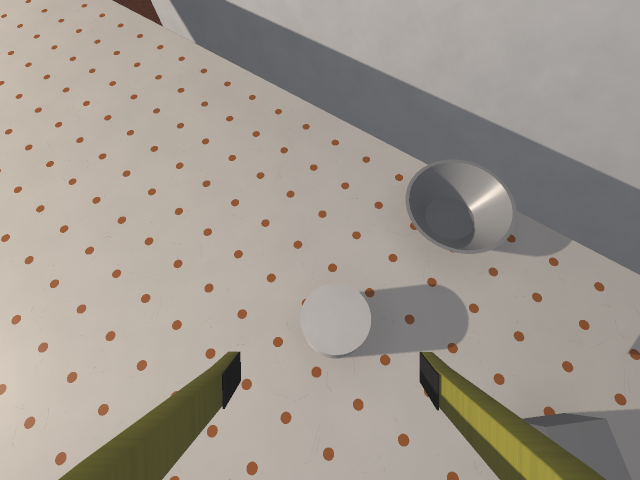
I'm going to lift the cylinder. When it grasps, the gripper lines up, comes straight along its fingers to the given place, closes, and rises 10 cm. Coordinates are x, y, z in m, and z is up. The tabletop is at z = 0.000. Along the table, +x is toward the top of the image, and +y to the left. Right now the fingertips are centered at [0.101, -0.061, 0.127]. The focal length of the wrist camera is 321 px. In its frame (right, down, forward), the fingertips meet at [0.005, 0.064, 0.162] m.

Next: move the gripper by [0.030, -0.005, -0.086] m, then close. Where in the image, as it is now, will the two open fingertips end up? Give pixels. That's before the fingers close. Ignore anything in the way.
[278, 329] and [393, 329]

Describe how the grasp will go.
It slips out of the fingers as they lift.

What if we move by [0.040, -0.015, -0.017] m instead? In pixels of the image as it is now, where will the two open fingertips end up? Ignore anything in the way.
[278, 296] and [428, 295]

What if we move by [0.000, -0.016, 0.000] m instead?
[271, 366] and [451, 366]

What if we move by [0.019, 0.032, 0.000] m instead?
[184, 329] and [353, 329]

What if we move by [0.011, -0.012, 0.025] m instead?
[255, 337] and [457, 338]

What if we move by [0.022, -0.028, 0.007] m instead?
[295, 318] and [472, 318]

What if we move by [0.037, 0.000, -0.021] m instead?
[254, 303] and [402, 303]

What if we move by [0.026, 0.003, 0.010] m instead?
[235, 312] and [412, 311]
